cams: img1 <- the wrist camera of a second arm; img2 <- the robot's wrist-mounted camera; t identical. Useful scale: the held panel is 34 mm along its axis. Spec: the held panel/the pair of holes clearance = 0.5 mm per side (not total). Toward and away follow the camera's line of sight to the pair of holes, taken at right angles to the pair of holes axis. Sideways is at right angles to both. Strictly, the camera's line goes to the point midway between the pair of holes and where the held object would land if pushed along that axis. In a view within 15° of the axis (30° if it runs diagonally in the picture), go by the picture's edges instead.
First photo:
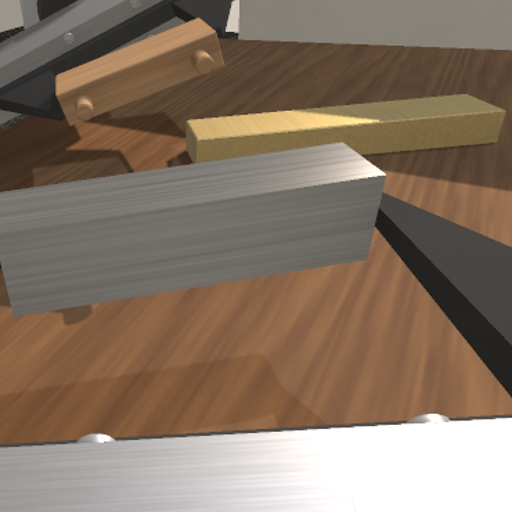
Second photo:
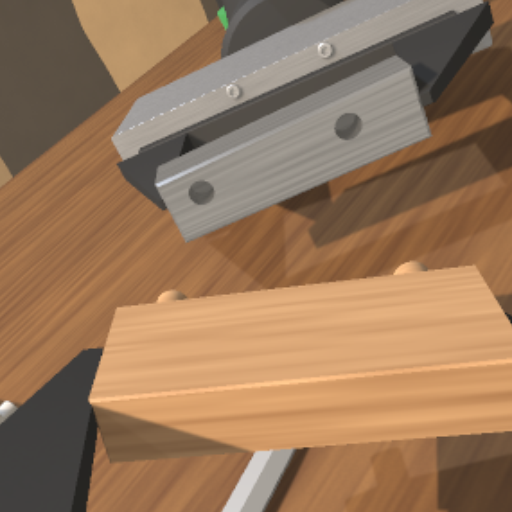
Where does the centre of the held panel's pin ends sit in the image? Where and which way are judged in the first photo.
[144, 89]

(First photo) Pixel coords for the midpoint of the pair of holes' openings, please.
[192, 193]

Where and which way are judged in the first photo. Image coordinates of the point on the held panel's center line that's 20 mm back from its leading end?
[136, 72]

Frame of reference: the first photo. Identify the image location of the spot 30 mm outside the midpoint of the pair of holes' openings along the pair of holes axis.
[160, 138]

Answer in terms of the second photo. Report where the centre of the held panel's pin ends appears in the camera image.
[288, 289]

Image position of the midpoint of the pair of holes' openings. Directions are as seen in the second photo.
[272, 160]

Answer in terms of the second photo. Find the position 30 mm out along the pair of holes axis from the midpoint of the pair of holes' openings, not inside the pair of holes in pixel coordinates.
[285, 201]

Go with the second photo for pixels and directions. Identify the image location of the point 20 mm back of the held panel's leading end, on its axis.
[296, 354]

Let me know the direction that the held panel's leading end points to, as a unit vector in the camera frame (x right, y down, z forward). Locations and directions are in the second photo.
[0.07, -0.53, 0.84]

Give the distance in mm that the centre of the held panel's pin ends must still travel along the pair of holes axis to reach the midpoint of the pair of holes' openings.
69.3 mm

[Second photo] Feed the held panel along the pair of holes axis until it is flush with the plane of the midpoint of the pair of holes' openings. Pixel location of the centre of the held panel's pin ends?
[259, 166]

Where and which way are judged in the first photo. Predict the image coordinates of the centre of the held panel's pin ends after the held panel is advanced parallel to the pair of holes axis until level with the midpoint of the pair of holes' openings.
[209, 189]

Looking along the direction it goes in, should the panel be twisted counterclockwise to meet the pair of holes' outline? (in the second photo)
Yes.

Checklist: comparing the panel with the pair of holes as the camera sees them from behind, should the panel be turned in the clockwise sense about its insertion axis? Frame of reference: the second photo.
No

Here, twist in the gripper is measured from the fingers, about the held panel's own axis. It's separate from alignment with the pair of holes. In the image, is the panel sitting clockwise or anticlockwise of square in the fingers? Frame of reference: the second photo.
anticlockwise
